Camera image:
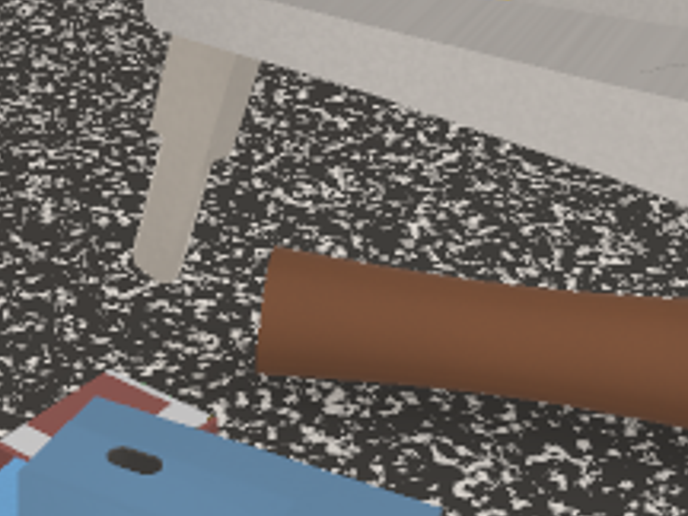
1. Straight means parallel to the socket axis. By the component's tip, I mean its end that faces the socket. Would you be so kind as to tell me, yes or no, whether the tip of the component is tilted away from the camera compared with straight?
Yes

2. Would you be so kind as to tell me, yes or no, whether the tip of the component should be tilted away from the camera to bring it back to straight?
No

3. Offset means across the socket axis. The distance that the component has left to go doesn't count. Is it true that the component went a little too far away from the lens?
Yes

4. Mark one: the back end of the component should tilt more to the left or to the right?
left

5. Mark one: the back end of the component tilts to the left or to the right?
right

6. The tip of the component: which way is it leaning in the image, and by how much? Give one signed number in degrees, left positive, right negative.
11°

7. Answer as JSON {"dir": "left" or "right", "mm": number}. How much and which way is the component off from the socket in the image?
{"dir": "right", "mm": 1.1}

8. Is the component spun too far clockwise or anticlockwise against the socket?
clockwise
